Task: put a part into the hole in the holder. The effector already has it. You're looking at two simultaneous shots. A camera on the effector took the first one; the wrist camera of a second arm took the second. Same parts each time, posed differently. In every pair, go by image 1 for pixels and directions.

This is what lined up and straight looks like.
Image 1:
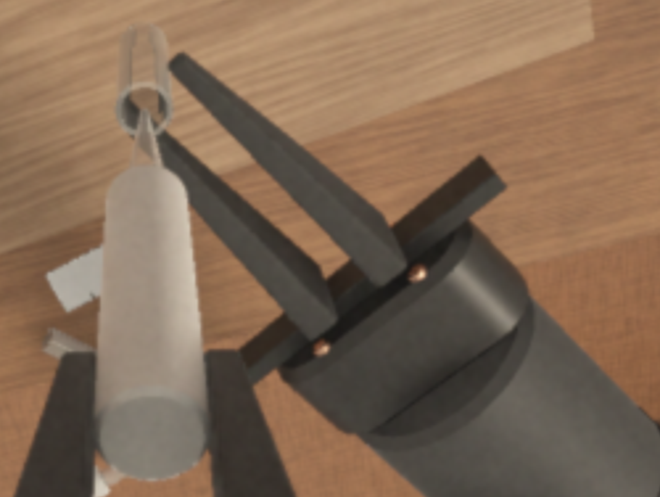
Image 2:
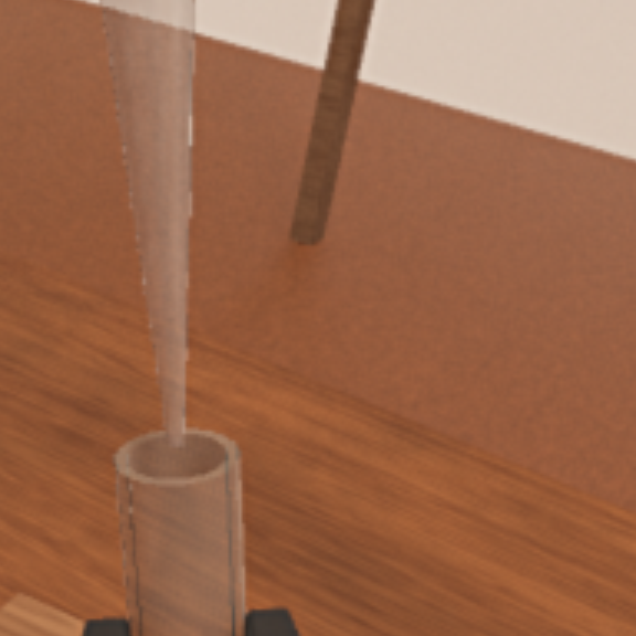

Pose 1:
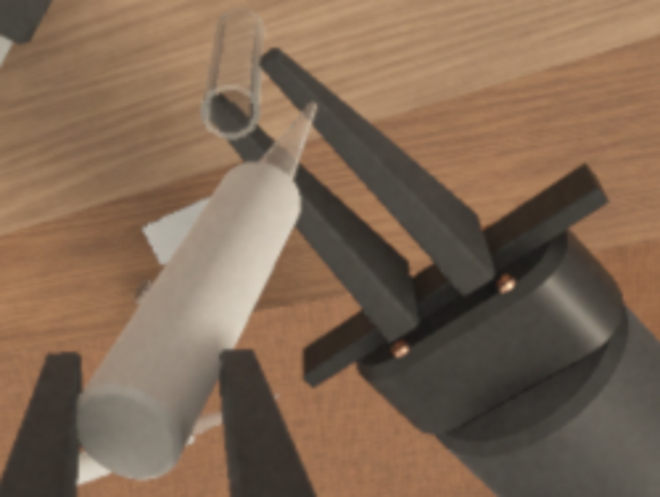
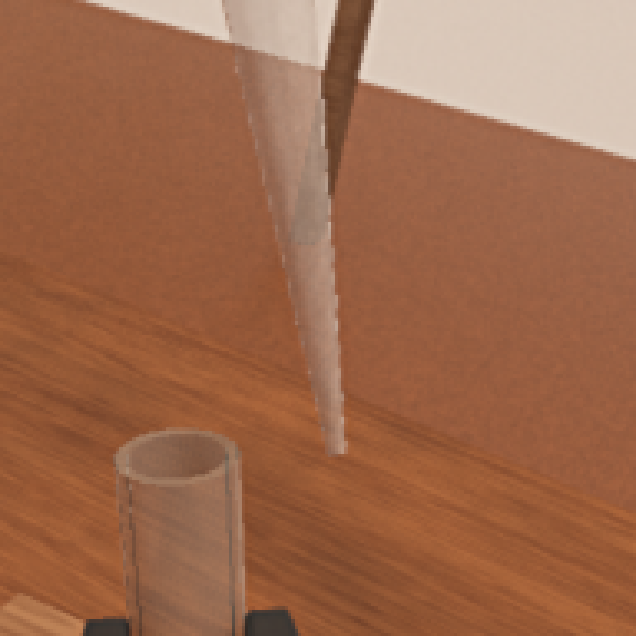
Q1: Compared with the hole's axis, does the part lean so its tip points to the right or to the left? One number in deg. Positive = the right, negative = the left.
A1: 12.3
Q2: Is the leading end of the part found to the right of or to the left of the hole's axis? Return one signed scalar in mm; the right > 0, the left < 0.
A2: 19.5
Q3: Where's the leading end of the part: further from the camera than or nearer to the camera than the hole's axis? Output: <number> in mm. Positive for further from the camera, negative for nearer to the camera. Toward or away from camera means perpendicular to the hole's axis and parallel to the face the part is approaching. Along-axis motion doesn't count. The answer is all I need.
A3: -3.9
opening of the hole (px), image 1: (230, 112)
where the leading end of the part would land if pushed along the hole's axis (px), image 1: (312, 98)
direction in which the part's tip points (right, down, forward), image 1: [0.37, -0.48, 0.79]

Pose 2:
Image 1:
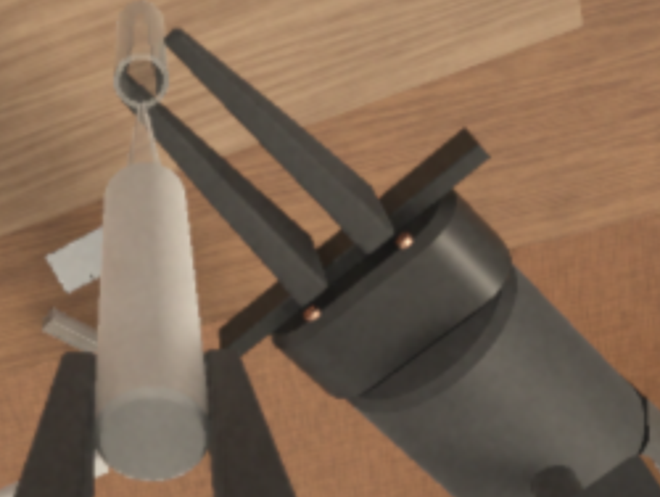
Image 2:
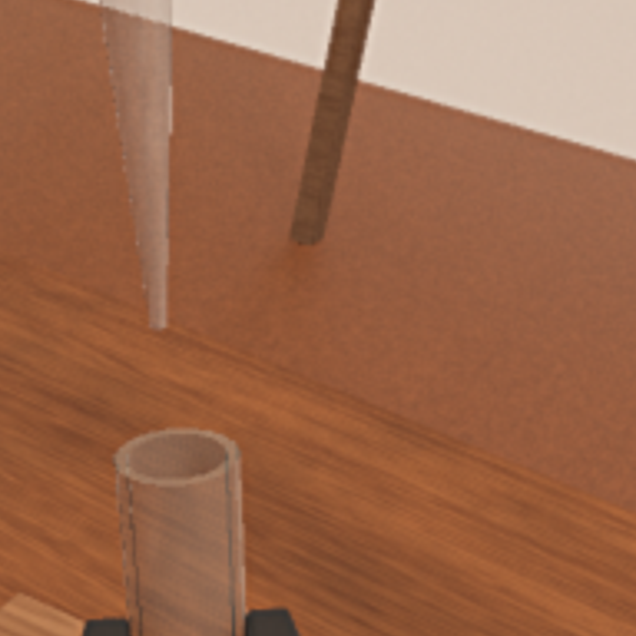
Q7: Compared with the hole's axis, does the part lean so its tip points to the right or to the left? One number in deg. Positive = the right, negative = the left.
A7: -0.3
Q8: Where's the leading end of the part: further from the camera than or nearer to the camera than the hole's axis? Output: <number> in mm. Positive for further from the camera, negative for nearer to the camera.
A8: 1.6
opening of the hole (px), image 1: (141, 81)
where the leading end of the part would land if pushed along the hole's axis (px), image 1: (141, 86)
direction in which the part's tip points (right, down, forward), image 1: [0.03, -0.49, 0.87]
